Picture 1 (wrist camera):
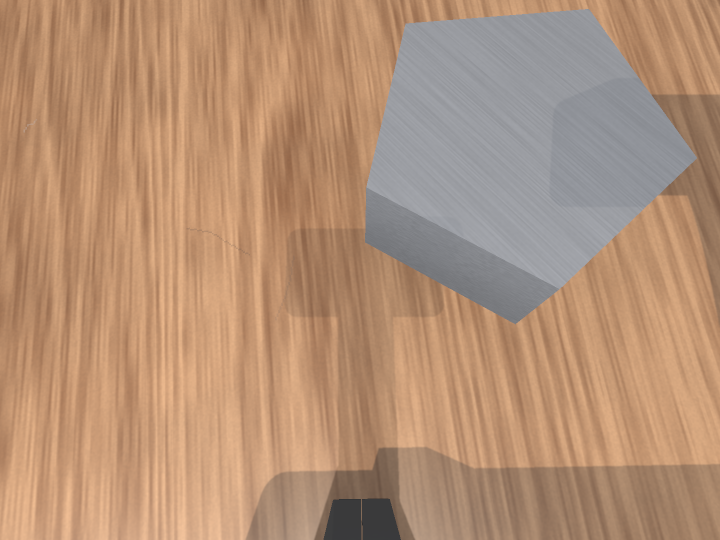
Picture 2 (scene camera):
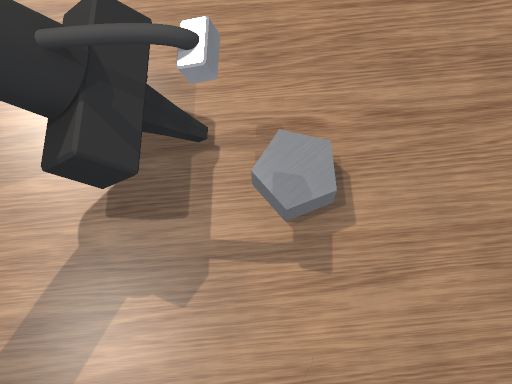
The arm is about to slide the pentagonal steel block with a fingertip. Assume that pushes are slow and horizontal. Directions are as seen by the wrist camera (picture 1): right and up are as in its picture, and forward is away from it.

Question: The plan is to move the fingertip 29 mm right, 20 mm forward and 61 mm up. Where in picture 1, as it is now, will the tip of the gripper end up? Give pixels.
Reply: (473, 236)

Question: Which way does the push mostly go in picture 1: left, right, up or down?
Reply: up

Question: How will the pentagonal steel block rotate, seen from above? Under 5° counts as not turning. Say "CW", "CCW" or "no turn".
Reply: no turn

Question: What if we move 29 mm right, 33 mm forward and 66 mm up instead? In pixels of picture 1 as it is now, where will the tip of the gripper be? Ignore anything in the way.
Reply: (467, 222)
